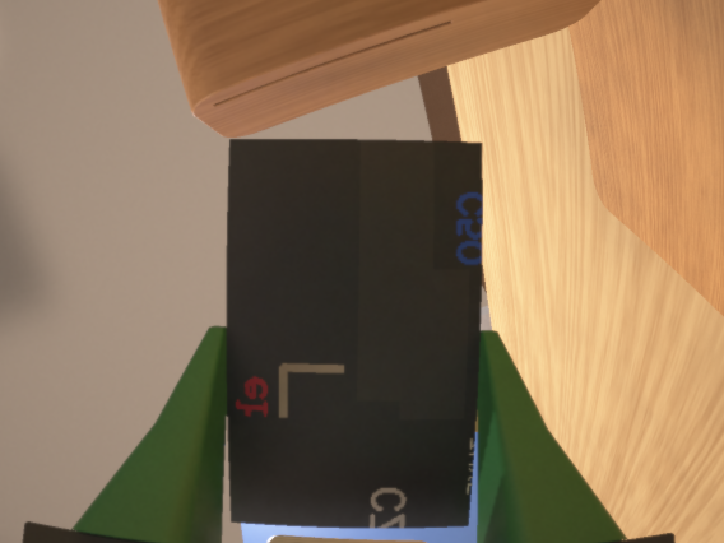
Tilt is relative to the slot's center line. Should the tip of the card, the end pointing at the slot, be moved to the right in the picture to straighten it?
No
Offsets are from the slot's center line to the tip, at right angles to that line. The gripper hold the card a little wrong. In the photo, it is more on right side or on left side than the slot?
Left side
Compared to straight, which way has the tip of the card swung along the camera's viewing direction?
Away from the camera
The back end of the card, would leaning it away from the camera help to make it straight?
Yes
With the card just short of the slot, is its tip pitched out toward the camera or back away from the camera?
Back away from the camera
